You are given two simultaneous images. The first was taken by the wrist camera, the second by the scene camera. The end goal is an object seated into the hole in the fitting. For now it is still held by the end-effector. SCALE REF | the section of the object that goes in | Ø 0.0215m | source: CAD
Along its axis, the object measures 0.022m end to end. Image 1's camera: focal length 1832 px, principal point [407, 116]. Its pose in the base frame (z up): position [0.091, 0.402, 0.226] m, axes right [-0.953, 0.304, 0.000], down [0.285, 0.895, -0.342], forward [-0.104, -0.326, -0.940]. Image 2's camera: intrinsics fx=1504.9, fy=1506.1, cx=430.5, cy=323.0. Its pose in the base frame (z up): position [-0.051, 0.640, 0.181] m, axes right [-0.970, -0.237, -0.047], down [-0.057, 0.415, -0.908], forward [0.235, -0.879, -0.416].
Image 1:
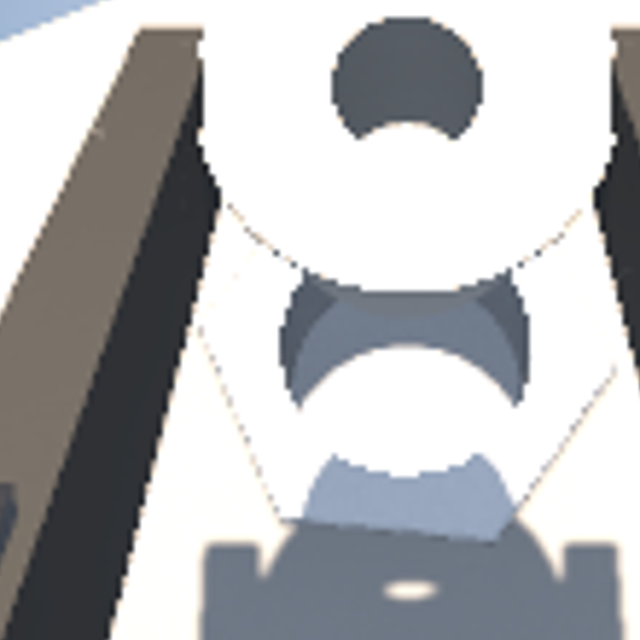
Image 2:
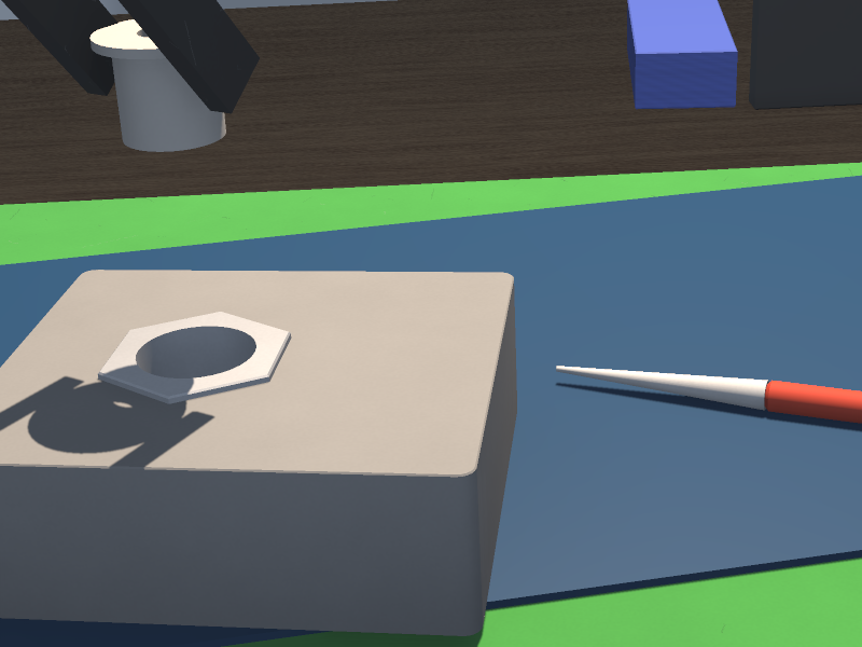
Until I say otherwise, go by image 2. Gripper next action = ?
It's lined up and straight, so slide it straight in.
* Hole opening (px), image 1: [406, 344]
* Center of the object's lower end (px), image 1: [406, 185]
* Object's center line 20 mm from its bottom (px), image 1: [407, 95]
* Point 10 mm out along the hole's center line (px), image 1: [406, 322]
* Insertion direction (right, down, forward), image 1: [0.00, 0.34, 0.94]
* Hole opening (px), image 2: [196, 351]
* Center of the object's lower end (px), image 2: [174, 135]
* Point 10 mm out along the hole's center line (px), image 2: [191, 310]
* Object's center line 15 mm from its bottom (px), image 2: [166, 65]
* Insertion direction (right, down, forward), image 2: [0.05, 0.91, 0.42]
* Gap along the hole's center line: 49 mm
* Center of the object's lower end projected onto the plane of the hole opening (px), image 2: [200, 348]
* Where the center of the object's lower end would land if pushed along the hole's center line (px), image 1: [406, 329]
